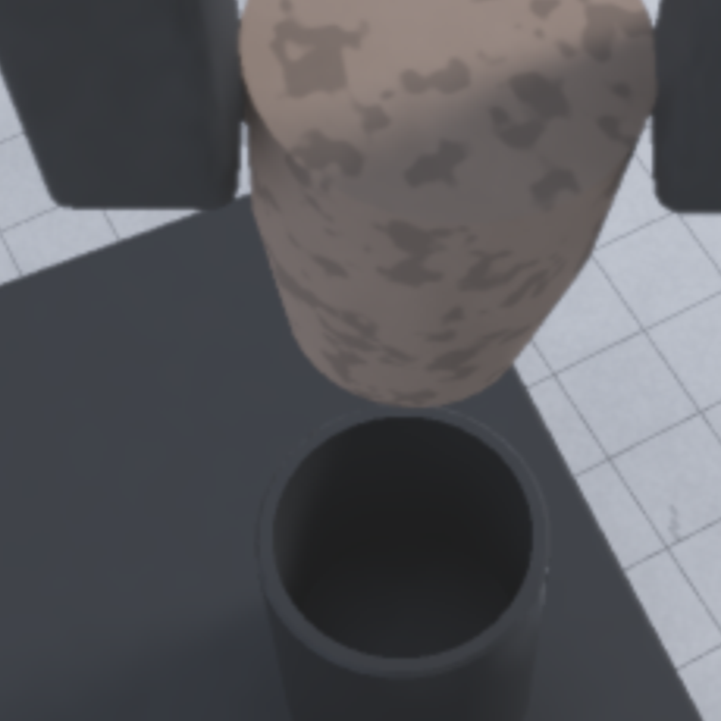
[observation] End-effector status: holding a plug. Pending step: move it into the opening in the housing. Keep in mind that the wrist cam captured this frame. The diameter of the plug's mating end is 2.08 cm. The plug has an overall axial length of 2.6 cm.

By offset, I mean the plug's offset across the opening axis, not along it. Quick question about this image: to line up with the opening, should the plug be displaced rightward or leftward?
It should be displaced leftward.

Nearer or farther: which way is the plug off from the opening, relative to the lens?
Farther

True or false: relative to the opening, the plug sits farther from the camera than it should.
True

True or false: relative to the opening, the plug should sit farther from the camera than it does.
False

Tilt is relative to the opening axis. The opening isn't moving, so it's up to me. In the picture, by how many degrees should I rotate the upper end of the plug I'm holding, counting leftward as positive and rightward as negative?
5°
